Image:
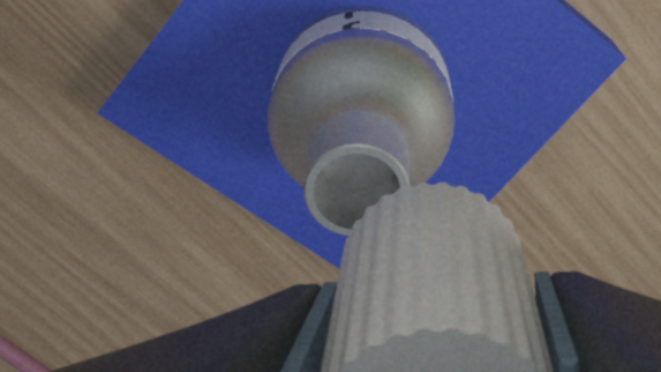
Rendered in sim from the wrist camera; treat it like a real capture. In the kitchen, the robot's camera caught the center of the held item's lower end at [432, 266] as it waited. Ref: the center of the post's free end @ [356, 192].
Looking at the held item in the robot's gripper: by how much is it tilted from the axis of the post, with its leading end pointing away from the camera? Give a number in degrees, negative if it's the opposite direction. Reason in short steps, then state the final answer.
Leading end at [432, 266]
10 mm back along its center line: [434, 317]
If it were straight, that would be at [438, 326]
The difference has a component of 9.0 px toward the camera
At about 7.94 px/mm, that's 9.0 / 7.94 = 1.1 mm
Its rear end leans asin(1.1 / 10) = 6° that way, so its leading end points away from the camera
Answer: +6
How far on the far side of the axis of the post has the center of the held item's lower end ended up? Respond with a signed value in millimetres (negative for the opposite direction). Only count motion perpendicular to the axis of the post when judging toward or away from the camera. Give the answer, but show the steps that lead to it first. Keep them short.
Leading end at [432, 266], post at [356, 192]
Gap along the axis ≈ 32.6 mm
Pushed straight on, it lands at [421, 136]
Its miss has a component of 55.0 px toward the camera
Scale that way ≈ 5.7 px/mm
Offset = 55.0 / 5.7 = 9.6 mm
Answer: -9.6
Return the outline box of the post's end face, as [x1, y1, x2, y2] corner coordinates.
[303, 144, 410, 237]
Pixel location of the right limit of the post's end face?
[410, 191]
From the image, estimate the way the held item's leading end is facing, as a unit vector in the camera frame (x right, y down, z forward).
[-0.03, -0.23, 0.97]
